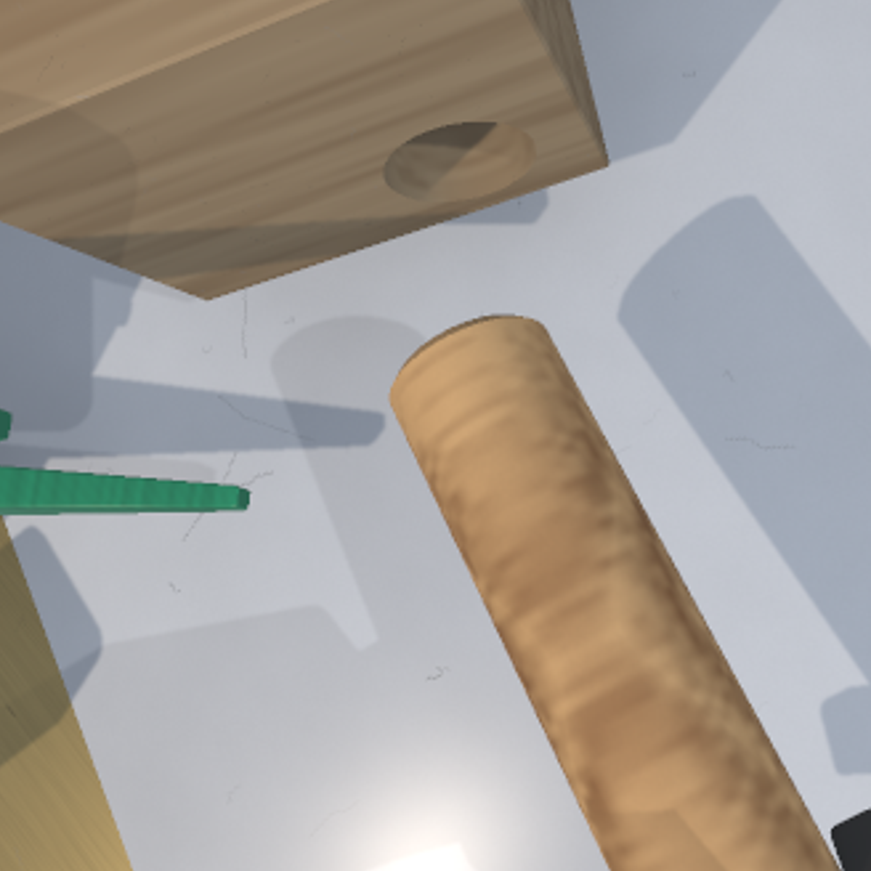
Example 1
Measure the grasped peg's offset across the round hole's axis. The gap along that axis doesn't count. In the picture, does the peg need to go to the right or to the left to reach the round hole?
It needs to go to the right.
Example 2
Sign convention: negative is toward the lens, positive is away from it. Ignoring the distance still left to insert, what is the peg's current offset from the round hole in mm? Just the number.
-11.1
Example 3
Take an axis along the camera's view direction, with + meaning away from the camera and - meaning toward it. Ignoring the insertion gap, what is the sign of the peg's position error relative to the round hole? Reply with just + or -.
-
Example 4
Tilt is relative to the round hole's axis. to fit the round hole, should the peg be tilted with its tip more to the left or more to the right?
right
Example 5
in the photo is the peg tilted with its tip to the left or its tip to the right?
left
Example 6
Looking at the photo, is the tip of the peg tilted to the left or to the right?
To the left.
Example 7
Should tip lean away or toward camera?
toward
